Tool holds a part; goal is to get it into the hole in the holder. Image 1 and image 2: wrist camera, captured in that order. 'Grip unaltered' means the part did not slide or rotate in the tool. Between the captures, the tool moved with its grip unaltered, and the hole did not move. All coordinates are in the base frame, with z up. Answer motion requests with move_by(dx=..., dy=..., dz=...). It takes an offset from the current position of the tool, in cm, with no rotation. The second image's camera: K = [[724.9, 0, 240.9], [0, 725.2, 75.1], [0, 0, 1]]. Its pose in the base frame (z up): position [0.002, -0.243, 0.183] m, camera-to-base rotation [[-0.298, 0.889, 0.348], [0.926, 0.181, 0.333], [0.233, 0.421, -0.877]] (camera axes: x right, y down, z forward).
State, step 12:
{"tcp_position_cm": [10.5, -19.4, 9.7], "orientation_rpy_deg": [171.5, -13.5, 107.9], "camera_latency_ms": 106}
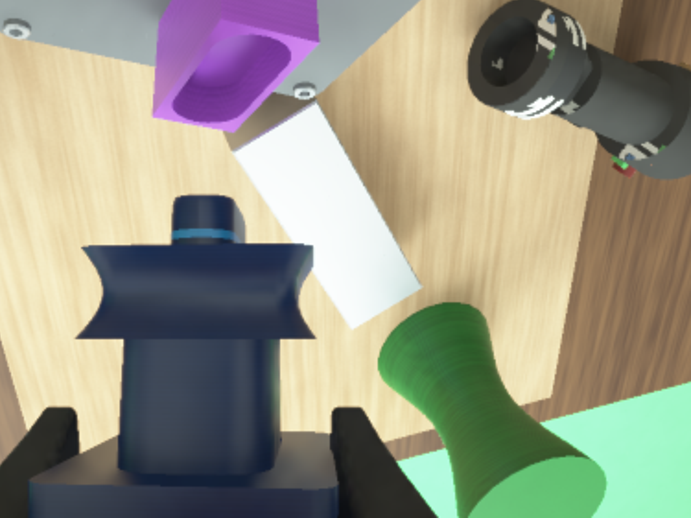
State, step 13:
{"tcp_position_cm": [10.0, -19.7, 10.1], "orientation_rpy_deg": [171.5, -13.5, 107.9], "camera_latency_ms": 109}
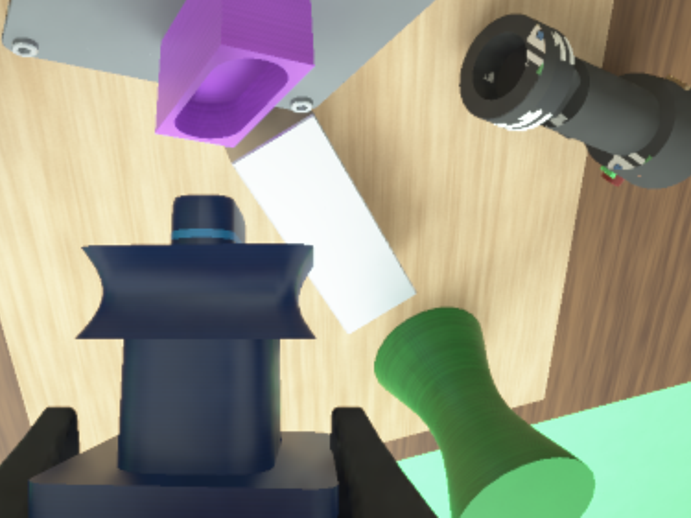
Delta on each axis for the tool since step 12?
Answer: [-0.5, -0.3, 0.4]
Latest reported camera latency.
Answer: 109 ms
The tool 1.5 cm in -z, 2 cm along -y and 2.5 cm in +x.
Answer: move_by(dx=2.5, dy=-2.0, dz=-1.5)
